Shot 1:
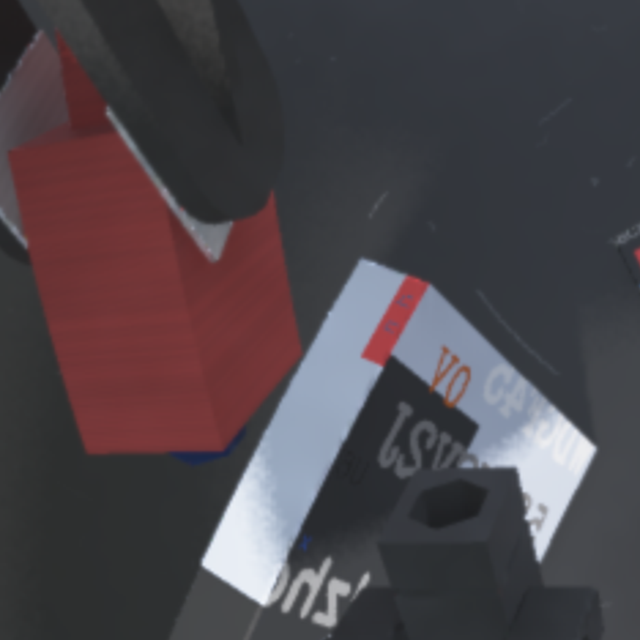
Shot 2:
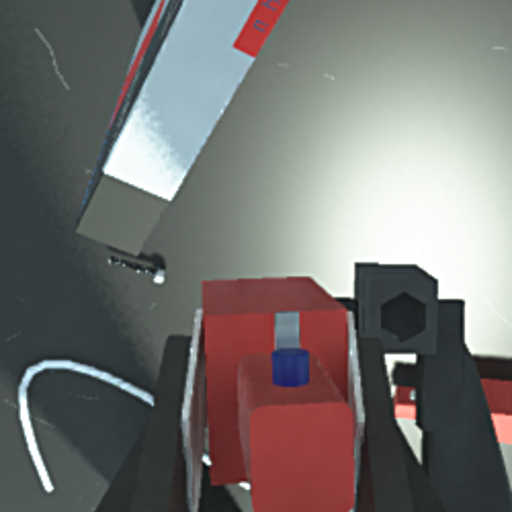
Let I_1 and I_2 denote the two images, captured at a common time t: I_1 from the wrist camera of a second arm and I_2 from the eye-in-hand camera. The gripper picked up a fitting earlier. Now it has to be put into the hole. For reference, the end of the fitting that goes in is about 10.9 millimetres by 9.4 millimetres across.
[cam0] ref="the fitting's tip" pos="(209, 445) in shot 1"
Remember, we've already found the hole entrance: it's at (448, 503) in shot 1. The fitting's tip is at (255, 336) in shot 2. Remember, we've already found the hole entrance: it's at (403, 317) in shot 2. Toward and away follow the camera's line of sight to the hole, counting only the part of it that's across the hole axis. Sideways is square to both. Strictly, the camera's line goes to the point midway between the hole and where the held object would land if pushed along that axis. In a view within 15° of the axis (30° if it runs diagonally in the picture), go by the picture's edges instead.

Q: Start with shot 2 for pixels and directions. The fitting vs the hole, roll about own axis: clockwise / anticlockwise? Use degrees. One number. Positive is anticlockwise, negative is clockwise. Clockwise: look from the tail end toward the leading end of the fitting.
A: 2
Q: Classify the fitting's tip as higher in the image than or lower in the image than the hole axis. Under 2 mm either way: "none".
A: none
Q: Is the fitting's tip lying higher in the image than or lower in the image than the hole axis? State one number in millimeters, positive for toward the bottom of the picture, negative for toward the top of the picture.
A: 1.2
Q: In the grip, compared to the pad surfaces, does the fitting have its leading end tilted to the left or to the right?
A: Left
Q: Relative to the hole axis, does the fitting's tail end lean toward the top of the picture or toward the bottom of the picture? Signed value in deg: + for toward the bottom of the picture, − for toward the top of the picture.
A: -3
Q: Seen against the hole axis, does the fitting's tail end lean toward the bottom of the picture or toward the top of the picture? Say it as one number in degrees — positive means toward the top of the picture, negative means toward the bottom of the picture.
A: 3
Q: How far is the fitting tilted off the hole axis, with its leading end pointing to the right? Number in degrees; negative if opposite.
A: -3
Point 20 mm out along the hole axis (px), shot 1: (414, 364)
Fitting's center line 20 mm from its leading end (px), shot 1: (173, 303)
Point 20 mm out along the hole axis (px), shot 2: (424, 340)
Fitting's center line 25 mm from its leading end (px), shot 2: (266, 366)
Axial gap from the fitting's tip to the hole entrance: 11.1 mm
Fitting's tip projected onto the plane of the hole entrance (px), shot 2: (253, 324)
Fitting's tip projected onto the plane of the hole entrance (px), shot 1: (234, 514)
